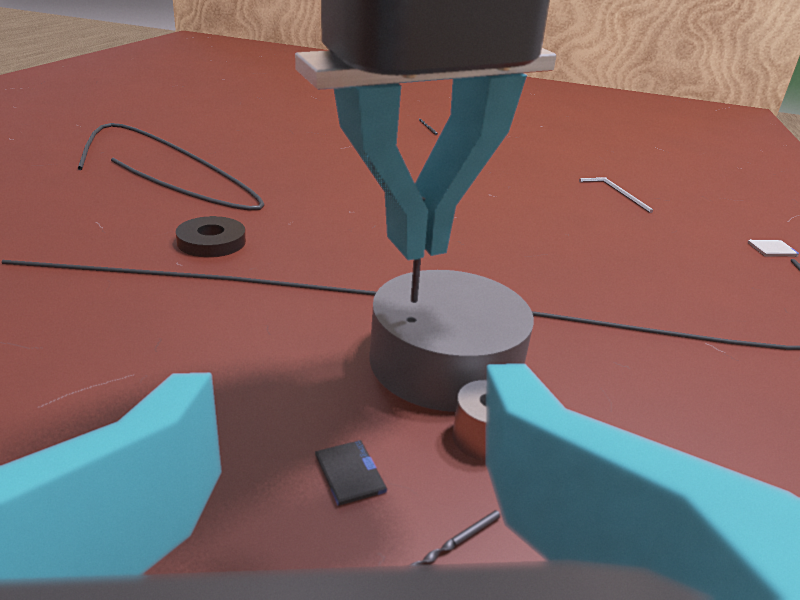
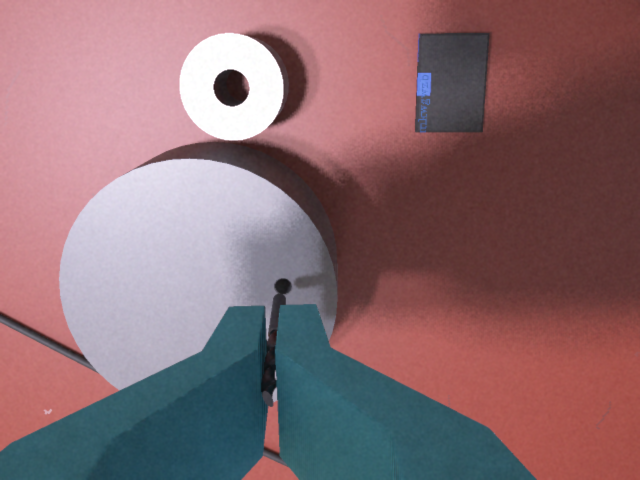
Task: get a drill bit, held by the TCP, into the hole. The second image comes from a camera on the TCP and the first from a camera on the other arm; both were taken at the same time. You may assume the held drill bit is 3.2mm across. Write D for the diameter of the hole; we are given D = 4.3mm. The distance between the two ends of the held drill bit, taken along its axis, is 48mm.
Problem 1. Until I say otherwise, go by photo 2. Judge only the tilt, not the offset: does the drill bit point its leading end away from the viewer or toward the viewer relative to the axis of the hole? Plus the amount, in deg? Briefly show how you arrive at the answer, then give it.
If it were straight, the drill bit would be seen about 23° from end-on
It's seen about 20° from end-on
Its tail end leans 23 - 20 = 3° toward the viewer, so its leading end points away from the viewer
Answer: Away, 3 degrees

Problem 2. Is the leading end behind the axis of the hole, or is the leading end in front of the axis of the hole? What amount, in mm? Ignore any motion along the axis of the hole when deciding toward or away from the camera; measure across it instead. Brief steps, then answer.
Photo 2: leading end at (279, 299), hole at (283, 286)
Photo 1: leading end at (414, 301), hole at (411, 319)
Let g be the gap along the axis, d the offset away from photo 2's camera, and s the offset to the right in photo 2
s ≈ -0.2 mm
In photo 2 it looks 3.1 mm out along the axis: 0.37 g + 0.93 d = 3.1
In photo 1 it looks 7.8 mm out along the axis: 0.84 g + 0.52 d - 0.14 s = 7.8
Solving: g = 9.5 mm, d = -0.5 mm
Answer: In front, 0.5 mm

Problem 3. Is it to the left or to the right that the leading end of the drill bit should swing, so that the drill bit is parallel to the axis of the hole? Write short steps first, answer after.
Leading end at (279, 299)
30 mm back along its center line: (273, 352)
If it were straight, that would be at (266, 359)
The difference has a component of 5.8 px to the right
At about 5.19 px/mm, that's 5.8 / 5.19 = 1.1 mm
Its tail end leans asin(1.1 / 30) = 2° that way, so its leading end points to the left
Answer: Right
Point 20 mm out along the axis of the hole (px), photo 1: (415, 279)
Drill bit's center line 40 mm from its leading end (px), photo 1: (420, 216)
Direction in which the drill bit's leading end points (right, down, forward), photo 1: [-0.05, 0.82, 0.57]
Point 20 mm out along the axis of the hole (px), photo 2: (275, 319)
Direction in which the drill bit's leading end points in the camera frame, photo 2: [-0.02, -0.25, 0.97]
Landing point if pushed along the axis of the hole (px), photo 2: (282, 284)
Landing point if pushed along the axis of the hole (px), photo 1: (412, 320)

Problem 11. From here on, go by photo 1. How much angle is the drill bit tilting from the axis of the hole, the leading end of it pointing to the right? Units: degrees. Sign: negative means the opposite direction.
1
